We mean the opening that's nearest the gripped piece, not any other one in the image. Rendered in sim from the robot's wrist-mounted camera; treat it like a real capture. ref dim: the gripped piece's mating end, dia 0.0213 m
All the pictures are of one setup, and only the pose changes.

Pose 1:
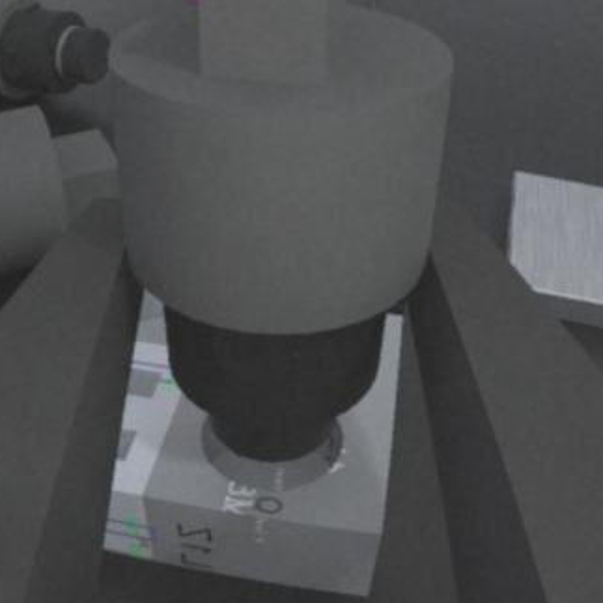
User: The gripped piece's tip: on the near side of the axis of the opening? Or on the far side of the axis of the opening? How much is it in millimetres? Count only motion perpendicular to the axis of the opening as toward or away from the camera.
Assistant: 0.1 mm to the near side
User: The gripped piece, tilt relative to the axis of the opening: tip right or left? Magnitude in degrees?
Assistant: 0°
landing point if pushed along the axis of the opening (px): (271, 435)

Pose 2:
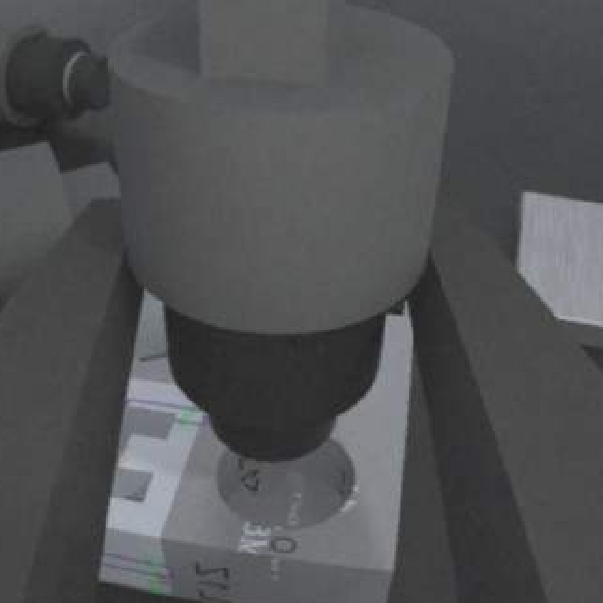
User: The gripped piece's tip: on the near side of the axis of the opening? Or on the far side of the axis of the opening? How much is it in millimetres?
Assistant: 2.6 mm to the far side
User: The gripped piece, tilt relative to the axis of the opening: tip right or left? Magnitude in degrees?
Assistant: 2° left
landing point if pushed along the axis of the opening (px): (273, 463)

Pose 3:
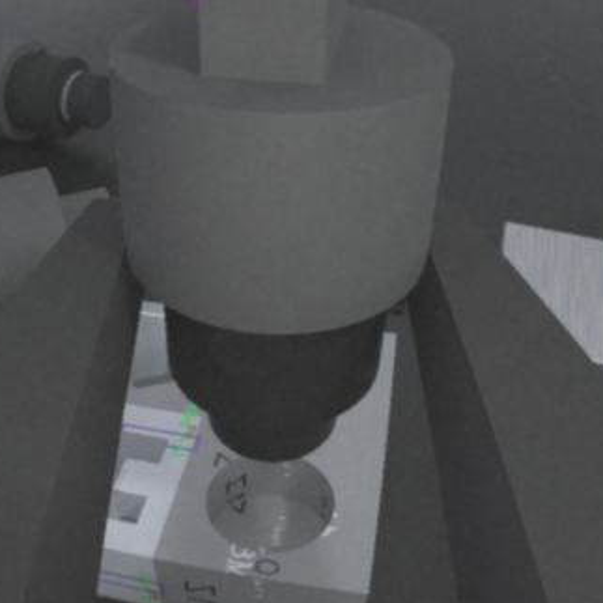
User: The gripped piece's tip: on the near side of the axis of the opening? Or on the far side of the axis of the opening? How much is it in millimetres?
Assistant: 0.0 mm
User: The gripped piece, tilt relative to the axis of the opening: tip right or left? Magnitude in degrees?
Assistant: 0°
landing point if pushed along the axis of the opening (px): (270, 500)

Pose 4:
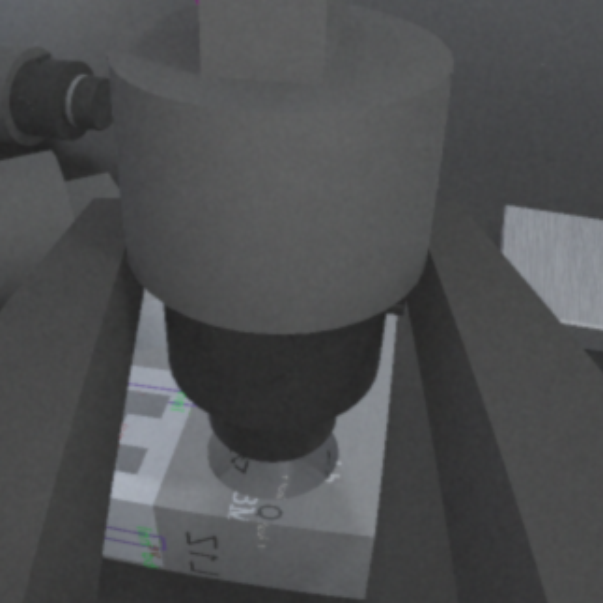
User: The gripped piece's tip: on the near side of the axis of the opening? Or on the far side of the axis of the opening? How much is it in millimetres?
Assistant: 6.0 mm to the near side
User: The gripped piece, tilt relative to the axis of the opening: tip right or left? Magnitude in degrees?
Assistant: 1° left
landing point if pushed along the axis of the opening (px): (272, 474)

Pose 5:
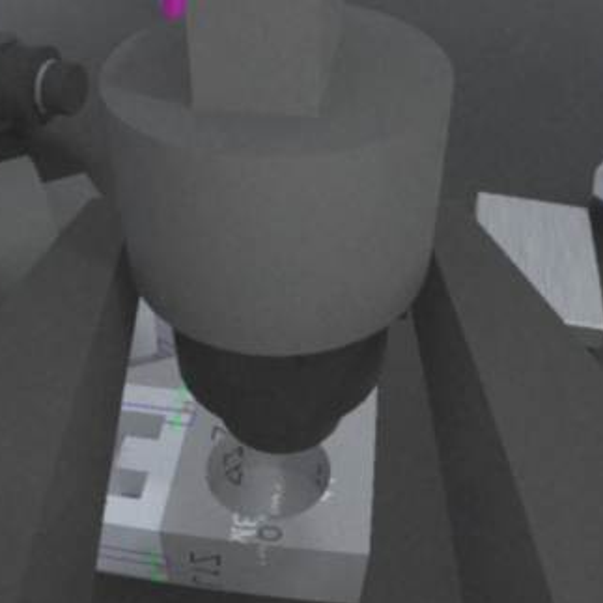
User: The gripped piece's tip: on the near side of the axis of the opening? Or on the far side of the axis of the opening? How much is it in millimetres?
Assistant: 3.5 mm to the near side
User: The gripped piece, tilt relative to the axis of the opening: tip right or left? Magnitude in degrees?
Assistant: 1° right
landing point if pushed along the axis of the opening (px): (279, 483)

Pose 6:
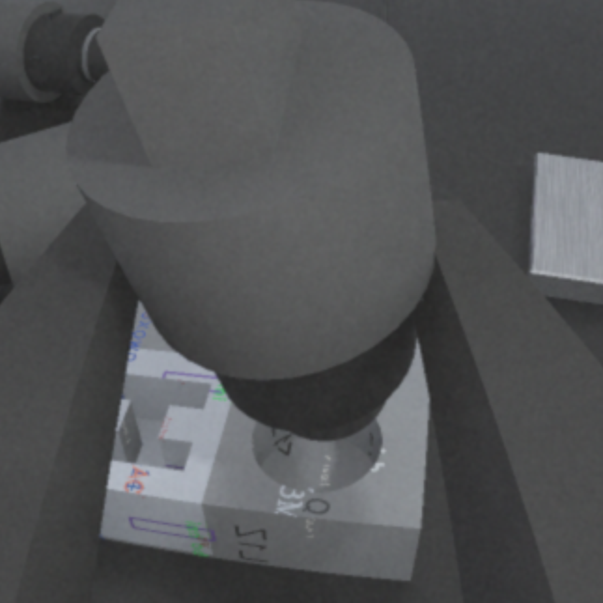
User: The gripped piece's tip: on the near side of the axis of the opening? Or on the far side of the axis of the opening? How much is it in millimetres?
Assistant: 0.4 mm to the far side
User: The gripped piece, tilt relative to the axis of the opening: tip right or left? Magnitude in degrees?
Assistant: 10° right
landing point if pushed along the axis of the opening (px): (329, 437)

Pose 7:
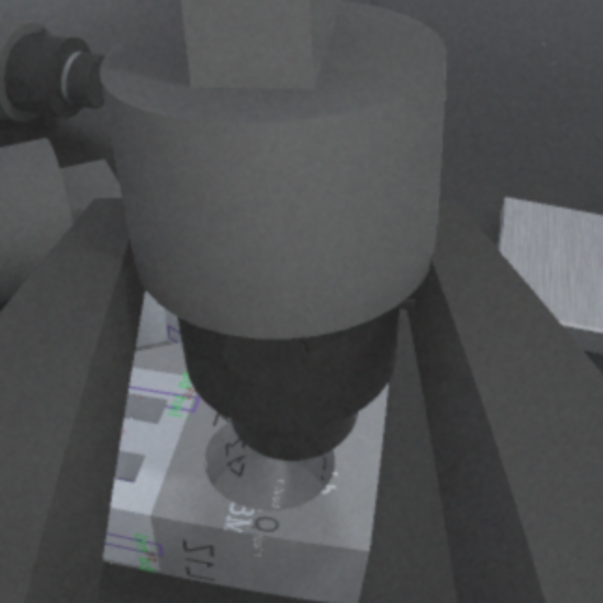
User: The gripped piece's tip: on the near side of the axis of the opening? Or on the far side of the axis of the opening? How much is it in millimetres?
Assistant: 3.9 mm to the near side
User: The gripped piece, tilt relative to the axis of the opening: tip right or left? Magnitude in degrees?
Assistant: 4° right
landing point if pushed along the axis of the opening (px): (290, 475)

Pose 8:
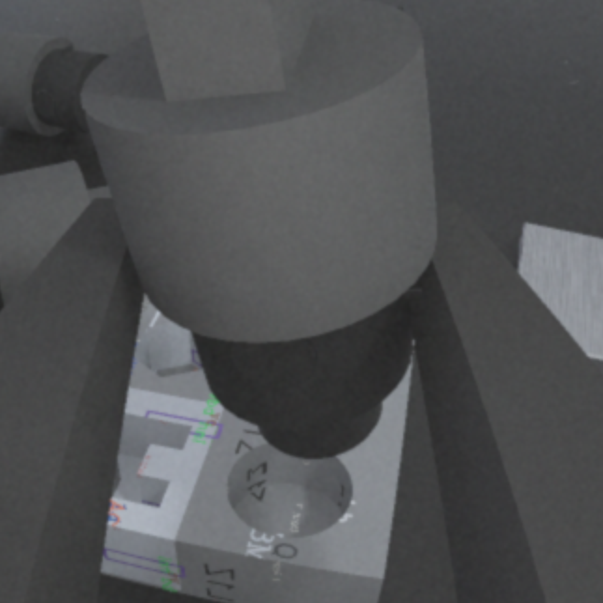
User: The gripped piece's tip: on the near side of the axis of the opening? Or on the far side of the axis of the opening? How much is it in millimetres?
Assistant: 3.1 mm to the near side
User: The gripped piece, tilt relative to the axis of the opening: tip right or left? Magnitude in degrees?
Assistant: 11° right
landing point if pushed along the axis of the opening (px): (311, 500)
